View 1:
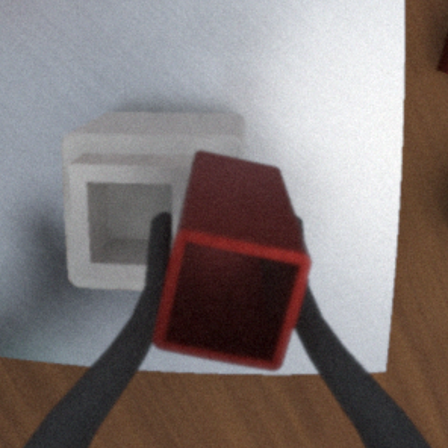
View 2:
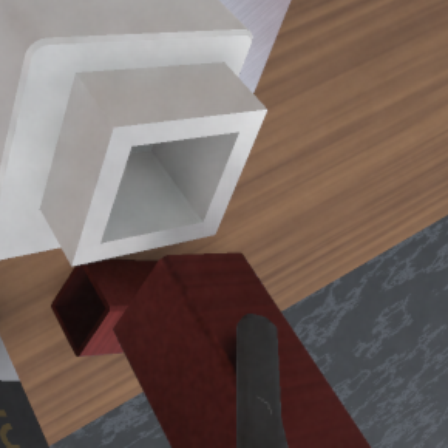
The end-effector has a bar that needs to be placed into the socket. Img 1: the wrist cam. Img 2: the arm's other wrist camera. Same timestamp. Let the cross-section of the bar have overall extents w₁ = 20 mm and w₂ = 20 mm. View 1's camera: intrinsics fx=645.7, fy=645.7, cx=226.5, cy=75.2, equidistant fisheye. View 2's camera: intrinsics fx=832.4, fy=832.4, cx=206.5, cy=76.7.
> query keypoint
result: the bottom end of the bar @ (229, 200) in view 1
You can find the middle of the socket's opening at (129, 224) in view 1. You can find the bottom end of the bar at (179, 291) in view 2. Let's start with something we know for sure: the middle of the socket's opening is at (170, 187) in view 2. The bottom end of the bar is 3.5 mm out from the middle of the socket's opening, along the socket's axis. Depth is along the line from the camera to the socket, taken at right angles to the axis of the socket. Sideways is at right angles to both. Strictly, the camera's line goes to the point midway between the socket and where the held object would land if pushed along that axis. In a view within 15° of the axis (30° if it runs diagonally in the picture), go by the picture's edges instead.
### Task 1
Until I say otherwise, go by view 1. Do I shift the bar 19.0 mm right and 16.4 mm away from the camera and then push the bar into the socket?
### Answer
Not yet. That move goes the wrong way. Tilt the bar's back end 2.9° left, pivoting on its tip. Roll it 12.5° counterclockwise, as seen from its back end. Move the bar 19.0 mm left and 16.4 mm away from the camera. Then push it straight in.
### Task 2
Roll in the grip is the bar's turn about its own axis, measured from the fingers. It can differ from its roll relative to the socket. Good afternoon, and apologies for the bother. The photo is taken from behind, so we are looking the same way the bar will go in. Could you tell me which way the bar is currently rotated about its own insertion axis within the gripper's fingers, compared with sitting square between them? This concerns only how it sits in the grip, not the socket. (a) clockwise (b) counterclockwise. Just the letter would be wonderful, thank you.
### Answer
a
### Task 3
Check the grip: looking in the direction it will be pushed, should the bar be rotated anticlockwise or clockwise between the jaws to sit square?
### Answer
It should be rotated anticlockwise between the jaws.
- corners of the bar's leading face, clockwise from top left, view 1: (195, 148), (282, 167), (262, 248), (177, 231)
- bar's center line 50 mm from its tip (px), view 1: (230, 290)
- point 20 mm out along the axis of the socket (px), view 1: (111, 252)
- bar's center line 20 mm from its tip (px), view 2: (233, 385)
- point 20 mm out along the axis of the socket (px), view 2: (234, 276)
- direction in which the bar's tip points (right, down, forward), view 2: [-0.47, -0.62, 0.63]
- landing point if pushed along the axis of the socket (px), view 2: (169, 277)
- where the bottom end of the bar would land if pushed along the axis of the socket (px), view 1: (230, 196)
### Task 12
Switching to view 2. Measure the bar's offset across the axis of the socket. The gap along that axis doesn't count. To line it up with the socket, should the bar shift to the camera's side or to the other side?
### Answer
the camera's side
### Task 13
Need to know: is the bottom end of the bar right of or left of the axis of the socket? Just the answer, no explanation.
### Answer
left
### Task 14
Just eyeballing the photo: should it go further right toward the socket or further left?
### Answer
It should go further right.
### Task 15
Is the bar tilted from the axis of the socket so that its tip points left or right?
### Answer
right
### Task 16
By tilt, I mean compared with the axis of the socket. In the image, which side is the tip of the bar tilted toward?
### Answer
Right
